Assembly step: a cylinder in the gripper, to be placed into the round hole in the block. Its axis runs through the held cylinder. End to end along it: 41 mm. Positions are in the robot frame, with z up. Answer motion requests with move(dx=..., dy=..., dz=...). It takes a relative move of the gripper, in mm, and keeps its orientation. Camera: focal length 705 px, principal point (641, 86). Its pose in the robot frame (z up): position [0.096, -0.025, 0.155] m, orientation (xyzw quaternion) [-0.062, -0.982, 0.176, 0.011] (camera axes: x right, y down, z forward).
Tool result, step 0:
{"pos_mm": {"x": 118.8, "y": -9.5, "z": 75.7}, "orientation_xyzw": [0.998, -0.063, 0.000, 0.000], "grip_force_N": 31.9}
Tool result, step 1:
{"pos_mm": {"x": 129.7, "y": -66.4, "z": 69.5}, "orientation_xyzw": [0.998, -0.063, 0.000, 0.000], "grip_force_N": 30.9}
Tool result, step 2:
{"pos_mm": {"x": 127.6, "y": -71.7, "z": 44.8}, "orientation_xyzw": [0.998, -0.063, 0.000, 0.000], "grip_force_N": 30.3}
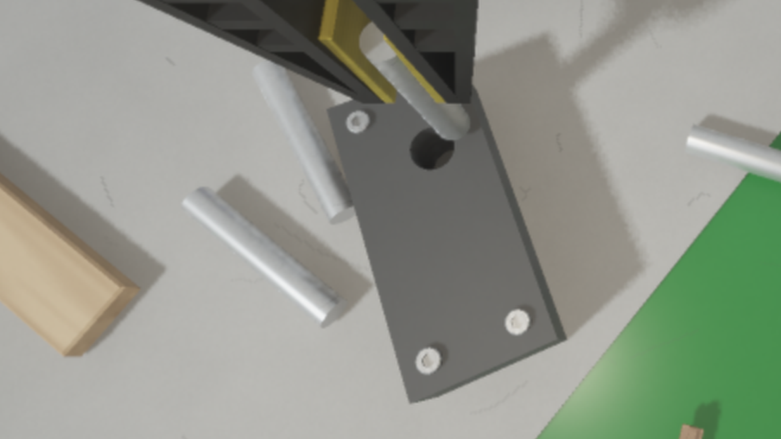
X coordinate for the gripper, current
127.6 mm
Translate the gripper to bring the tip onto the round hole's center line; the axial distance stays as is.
move(dx=4.9, dy=3.6, dz=0.0)
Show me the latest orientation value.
[0.998, -0.063, 0.000, 0.000]
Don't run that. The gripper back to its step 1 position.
move(dx=2.1, dy=5.3, dz=24.7)
